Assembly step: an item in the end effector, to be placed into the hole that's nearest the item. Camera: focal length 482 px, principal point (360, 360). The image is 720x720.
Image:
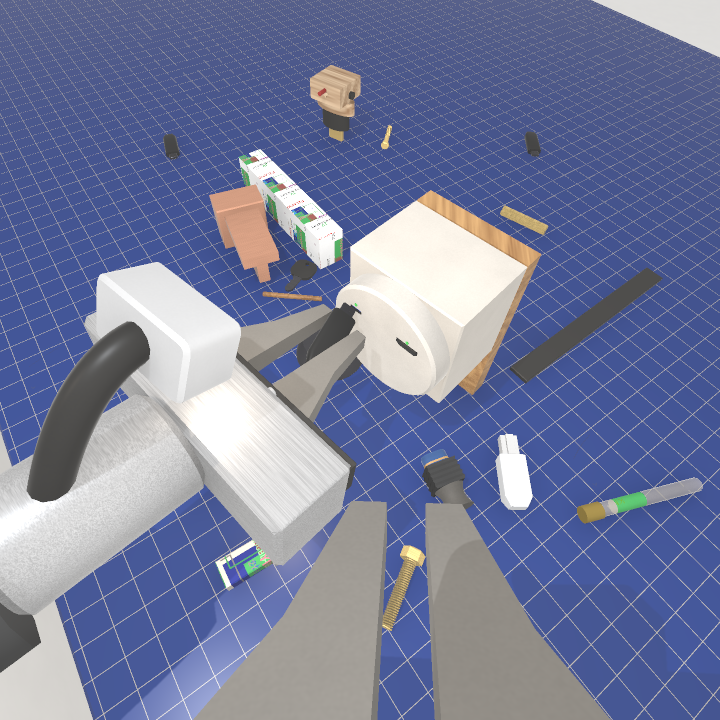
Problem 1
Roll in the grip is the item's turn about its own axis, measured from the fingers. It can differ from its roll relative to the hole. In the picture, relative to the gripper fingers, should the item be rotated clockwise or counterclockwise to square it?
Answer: It should be rotated counterclockwise.
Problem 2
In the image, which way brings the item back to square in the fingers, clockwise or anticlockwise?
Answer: anticlockwise
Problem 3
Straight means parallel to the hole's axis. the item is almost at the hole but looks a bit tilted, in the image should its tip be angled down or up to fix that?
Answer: its tip should be angled down.
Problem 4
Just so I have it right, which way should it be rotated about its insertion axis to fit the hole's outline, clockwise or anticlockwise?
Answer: Anticlockwise
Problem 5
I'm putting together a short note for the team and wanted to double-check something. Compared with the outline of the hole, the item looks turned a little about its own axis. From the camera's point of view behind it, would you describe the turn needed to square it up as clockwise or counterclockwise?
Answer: Counterclockwise
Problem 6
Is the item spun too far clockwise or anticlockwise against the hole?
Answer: clockwise
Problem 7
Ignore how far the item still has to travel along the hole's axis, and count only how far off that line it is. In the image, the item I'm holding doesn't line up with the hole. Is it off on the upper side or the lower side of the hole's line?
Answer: upper
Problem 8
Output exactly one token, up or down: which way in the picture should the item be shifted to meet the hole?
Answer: down
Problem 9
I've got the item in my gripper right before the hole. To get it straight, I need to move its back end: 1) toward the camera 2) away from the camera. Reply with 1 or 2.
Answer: 2
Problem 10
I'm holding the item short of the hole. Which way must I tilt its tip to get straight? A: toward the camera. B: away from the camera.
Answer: A
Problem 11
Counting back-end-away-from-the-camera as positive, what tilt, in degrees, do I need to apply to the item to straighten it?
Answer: 10 degrees
